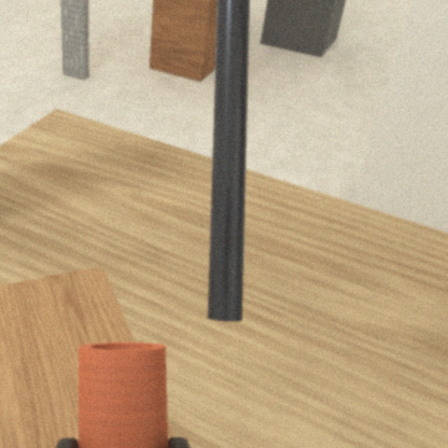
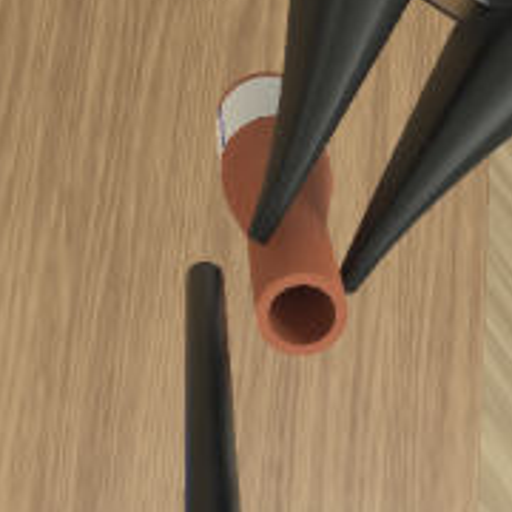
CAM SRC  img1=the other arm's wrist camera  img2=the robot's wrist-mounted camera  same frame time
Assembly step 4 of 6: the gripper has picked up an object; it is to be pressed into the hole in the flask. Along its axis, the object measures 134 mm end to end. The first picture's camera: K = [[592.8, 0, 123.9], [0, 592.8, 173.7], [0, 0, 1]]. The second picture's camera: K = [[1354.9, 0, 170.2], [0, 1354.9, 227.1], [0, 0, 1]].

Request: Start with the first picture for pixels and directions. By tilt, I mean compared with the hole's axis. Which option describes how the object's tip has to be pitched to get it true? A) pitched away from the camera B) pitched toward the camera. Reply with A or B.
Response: B
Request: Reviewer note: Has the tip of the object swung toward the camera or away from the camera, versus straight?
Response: The tip has swung 4° away from the camera.
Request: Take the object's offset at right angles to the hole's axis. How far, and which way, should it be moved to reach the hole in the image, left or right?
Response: 17.8 mm left
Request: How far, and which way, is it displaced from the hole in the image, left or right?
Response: 17.8 mm right
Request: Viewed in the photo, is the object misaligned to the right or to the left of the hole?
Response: Right
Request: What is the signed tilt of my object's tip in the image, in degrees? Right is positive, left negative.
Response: -4°
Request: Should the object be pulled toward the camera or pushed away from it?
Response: pulled
